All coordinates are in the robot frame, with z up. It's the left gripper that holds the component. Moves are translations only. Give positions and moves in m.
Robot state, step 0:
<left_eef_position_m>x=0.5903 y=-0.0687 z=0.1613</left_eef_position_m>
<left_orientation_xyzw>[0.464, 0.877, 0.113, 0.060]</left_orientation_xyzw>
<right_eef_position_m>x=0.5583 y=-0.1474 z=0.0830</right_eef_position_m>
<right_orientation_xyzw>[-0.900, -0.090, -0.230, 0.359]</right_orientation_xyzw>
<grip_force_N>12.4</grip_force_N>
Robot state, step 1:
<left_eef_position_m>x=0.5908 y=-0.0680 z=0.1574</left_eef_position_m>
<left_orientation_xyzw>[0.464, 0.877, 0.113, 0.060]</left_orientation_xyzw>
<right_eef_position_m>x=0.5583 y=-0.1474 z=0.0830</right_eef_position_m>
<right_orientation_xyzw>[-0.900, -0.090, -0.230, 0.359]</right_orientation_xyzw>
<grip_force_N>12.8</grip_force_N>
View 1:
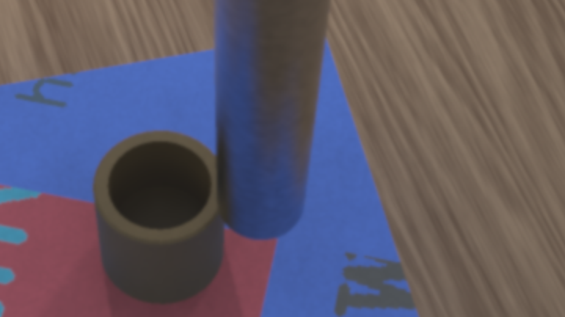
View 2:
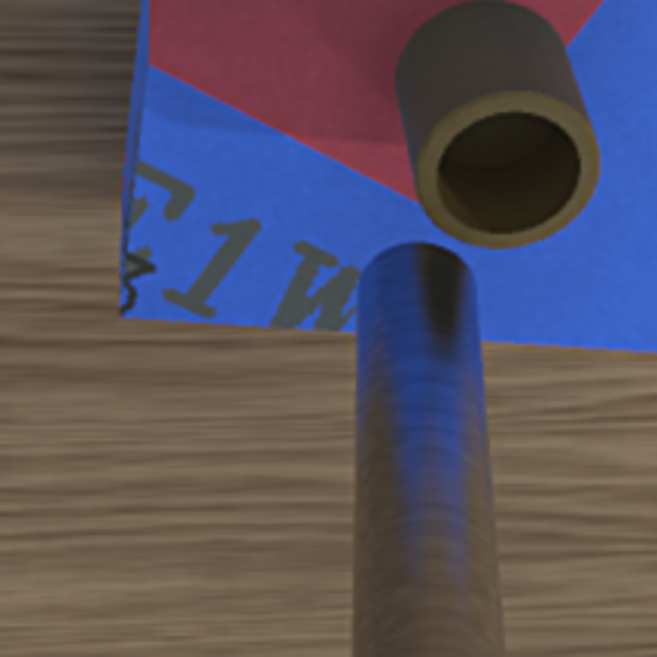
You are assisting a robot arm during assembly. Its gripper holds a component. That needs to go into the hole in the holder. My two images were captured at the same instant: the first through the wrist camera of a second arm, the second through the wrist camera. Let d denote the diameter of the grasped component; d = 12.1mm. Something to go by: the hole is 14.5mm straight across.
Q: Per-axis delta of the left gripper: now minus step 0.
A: x=0.0005 y=0.0007 z=-0.0039

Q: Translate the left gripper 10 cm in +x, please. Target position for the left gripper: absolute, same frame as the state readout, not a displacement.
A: x=0.6908 y=-0.0680 z=0.1574

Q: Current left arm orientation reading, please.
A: [0.464, 0.877, 0.113, 0.060]

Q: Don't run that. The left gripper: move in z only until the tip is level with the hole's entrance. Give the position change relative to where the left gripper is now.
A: x=0.0000 y=0.0000 z=-0.0038
